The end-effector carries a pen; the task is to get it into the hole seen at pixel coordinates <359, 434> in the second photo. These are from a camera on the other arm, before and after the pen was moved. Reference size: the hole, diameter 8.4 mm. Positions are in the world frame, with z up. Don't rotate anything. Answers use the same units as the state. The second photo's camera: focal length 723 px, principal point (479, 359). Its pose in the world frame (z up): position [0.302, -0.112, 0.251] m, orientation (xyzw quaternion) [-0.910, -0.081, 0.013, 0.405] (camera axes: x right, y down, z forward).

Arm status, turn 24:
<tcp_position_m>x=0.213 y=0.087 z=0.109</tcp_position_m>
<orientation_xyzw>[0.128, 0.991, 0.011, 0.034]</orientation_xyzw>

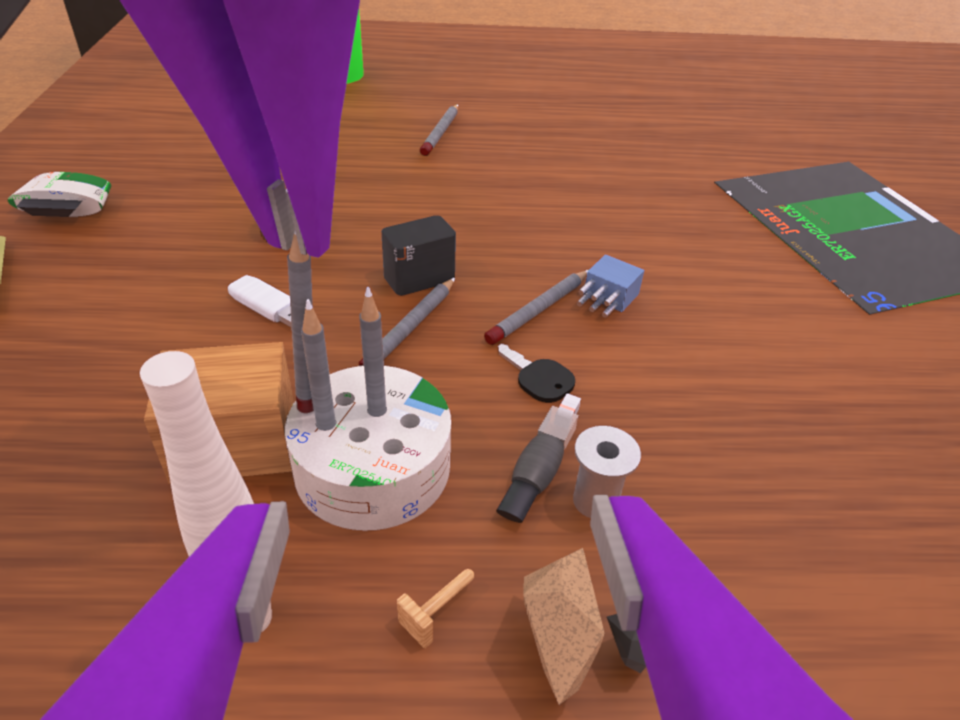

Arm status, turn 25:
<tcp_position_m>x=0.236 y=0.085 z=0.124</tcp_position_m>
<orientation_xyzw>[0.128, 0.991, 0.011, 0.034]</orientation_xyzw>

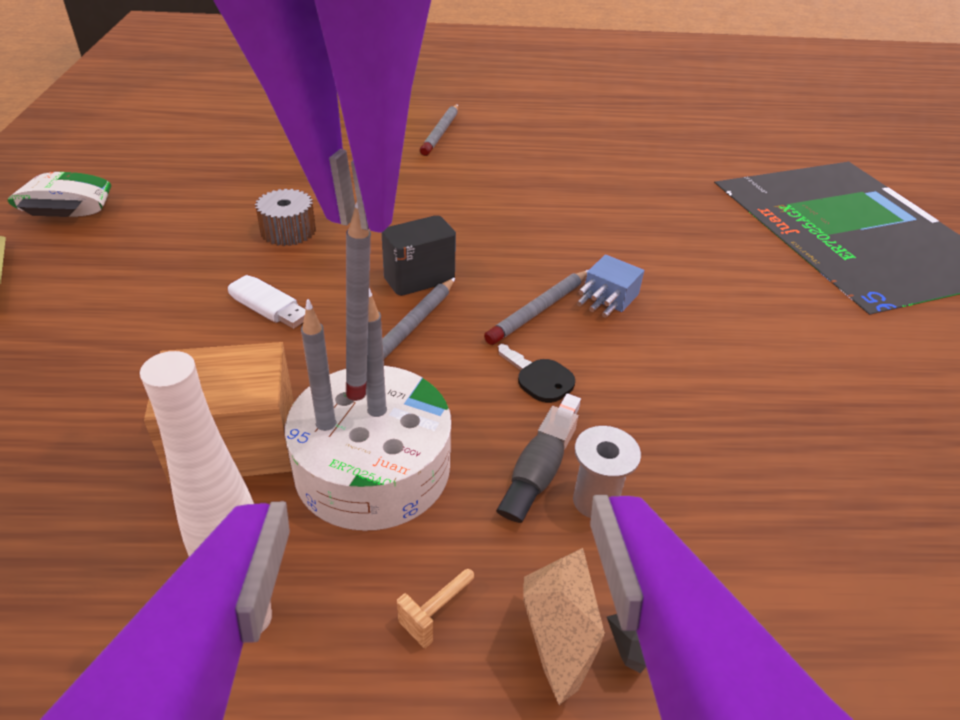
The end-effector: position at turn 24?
x=0.213 y=0.087 z=0.109
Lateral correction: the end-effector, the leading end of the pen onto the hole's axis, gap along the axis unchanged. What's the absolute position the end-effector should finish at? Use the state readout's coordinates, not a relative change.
x=0.238 y=0.078 z=0.124
